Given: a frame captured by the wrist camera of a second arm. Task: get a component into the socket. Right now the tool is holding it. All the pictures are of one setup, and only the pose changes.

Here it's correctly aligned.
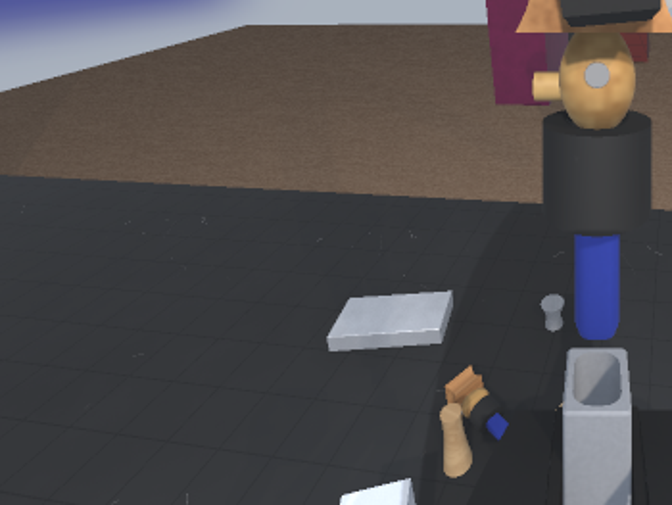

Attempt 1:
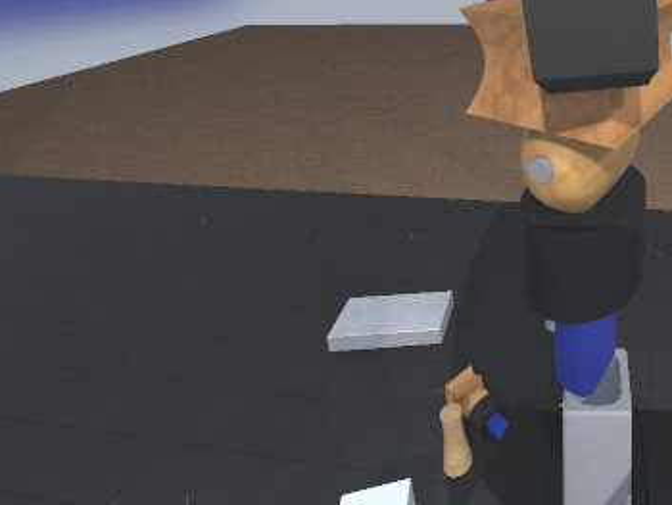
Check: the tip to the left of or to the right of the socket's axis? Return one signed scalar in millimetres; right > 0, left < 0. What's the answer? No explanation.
-1.5

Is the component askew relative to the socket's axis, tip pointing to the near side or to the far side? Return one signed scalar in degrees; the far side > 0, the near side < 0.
+11

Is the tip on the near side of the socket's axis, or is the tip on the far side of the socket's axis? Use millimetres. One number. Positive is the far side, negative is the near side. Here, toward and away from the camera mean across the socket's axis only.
0.0

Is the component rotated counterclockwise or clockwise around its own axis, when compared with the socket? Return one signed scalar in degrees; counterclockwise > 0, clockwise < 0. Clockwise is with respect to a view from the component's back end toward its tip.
-28

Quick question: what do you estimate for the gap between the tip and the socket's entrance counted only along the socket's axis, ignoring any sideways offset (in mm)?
1.0 mm

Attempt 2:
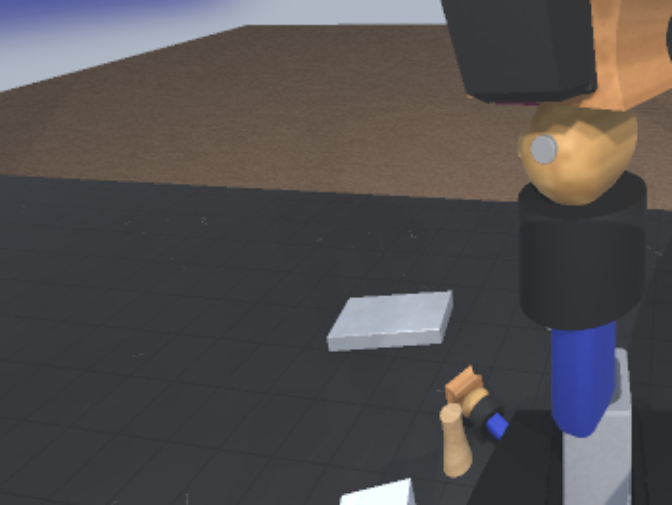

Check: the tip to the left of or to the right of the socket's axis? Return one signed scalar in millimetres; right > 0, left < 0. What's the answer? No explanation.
-1.8

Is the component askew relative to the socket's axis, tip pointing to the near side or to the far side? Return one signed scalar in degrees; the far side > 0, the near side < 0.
0

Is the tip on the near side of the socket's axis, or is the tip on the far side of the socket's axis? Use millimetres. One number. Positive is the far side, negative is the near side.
-8.1

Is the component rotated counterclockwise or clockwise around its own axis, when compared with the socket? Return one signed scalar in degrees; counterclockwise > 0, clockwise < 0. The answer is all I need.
-25

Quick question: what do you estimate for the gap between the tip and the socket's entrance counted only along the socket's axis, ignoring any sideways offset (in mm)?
1.2 mm

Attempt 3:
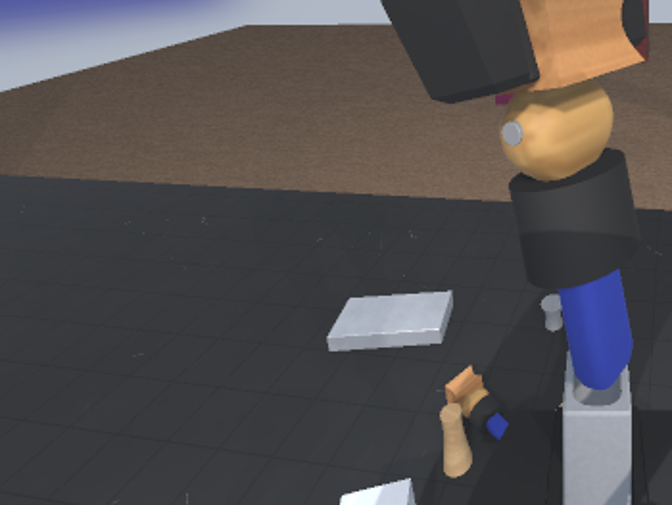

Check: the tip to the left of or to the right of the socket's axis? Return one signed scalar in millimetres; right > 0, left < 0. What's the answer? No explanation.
+1.4

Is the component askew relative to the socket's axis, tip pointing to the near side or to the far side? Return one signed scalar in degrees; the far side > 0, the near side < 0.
-2

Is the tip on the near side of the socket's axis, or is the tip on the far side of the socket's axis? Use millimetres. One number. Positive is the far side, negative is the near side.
-1.1

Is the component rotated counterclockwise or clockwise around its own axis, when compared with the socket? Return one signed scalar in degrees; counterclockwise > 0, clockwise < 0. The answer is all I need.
-32

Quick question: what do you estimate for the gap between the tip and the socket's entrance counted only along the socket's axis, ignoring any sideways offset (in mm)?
2.1 mm

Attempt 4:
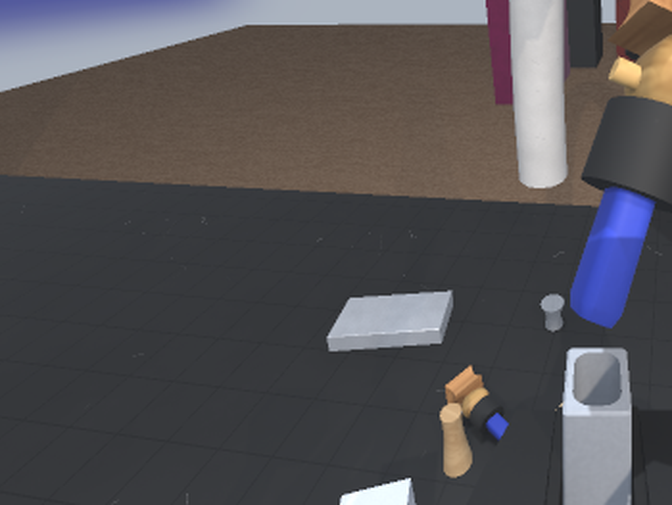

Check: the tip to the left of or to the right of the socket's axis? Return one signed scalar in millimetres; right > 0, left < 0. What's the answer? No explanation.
-1.0

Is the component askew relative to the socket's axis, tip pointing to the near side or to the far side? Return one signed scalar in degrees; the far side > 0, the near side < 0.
-26

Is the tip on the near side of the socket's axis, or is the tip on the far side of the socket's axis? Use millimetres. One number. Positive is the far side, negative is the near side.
-3.7

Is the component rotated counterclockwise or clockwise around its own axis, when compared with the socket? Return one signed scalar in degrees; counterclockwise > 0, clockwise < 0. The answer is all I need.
+12

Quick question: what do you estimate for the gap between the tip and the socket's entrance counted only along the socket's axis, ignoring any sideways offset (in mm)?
12.0 mm
